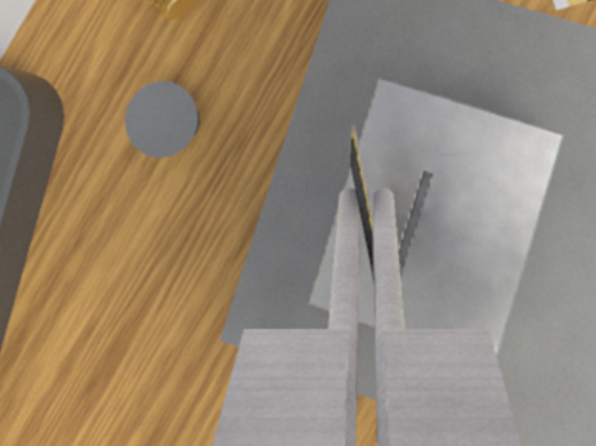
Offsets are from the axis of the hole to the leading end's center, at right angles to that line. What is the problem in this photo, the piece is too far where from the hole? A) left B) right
A
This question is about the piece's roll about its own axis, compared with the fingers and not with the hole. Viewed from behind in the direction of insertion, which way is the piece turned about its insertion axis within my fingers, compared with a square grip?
Anticlockwise
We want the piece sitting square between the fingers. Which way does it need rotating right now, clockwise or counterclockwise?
It needs rotating clockwise, by 11°.
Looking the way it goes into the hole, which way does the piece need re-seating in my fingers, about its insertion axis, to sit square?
Clockwise
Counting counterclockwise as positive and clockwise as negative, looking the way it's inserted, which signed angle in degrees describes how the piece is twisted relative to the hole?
27°
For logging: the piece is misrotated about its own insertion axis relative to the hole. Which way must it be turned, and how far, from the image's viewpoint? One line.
clockwise 27 degrees
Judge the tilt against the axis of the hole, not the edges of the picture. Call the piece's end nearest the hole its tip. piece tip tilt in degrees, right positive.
-9
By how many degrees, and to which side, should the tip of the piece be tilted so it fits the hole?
9° to the right
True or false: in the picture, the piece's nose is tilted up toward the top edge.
True
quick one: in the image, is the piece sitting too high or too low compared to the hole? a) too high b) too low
a
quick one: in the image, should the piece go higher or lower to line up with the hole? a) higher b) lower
b
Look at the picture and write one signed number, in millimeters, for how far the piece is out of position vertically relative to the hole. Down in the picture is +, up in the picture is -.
-11.1 mm
